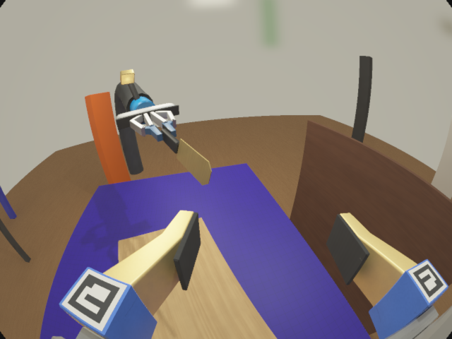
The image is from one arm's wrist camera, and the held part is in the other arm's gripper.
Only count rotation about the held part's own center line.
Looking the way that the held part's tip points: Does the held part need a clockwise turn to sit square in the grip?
yes

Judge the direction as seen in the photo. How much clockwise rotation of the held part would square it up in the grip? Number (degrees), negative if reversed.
-17

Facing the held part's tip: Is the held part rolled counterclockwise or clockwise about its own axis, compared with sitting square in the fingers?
clockwise

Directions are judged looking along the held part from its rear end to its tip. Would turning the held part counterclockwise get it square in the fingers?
no
